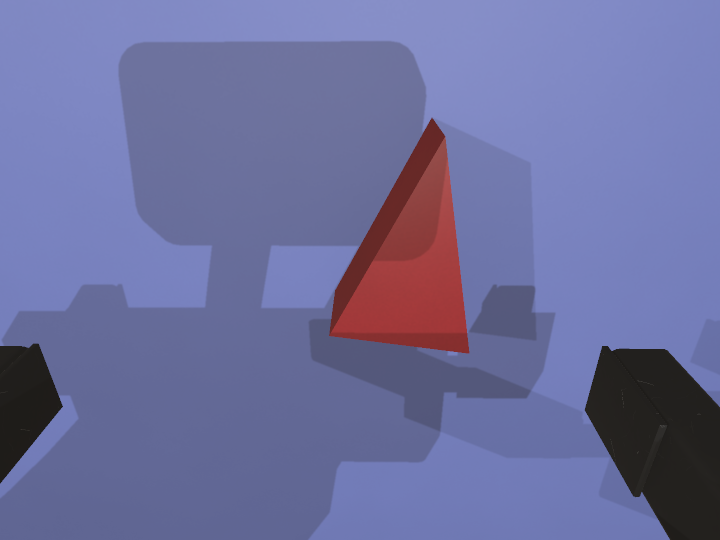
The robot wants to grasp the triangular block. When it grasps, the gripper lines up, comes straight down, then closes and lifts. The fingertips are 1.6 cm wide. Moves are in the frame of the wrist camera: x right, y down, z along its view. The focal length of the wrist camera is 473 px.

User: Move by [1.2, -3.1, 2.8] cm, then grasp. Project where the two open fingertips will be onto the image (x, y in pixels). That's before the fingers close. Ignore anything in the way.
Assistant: [167, 232] and [586, 232]

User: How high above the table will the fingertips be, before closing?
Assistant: 1.3 cm

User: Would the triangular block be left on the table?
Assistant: No.
